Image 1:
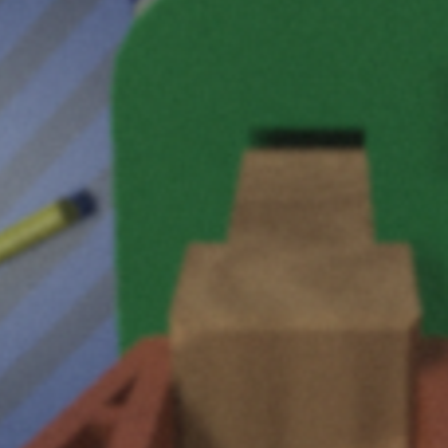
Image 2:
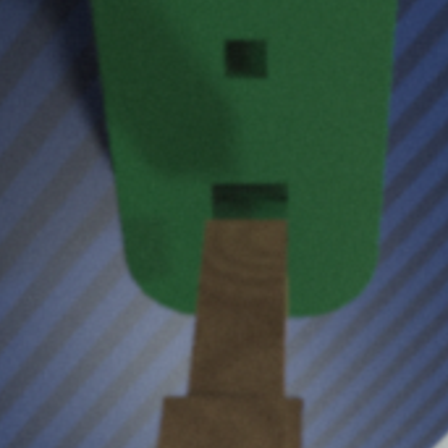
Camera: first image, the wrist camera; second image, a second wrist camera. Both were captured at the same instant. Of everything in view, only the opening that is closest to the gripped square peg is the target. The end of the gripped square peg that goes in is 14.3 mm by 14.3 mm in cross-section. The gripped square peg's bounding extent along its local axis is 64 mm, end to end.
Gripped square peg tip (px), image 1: (305, 208)
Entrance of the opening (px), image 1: (307, 183)
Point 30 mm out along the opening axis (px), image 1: (302, 260)
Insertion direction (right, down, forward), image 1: [0.00, -0.22, 0.98]
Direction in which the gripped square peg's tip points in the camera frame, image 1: [0.00, -0.22, 0.98]
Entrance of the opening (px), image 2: (249, 214)
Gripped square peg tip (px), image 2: (247, 251)
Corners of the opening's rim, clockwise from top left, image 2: (208, 183), (288, 183), (288, 245), (212, 244)
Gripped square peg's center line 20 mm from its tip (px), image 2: (242, 327)
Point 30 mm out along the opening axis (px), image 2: (243, 324)
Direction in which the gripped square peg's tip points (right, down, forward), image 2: [0.01, -0.67, 0.74]
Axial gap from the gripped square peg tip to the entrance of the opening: 10.8 mm
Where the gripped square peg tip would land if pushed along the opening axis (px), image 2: (249, 214)
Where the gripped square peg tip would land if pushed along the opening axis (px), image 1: (306, 183)

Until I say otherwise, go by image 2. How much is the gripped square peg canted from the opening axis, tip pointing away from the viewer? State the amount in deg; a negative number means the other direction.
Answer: -0.3

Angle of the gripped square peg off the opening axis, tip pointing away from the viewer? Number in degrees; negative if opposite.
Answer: -0.3

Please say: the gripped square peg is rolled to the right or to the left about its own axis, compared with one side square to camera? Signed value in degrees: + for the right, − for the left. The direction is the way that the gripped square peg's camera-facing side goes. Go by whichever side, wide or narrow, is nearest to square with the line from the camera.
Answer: -4.2

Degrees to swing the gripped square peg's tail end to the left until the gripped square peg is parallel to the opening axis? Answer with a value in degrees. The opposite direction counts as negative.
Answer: -0.3

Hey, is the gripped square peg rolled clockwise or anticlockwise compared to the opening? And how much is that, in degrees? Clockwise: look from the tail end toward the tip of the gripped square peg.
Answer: 0.0°
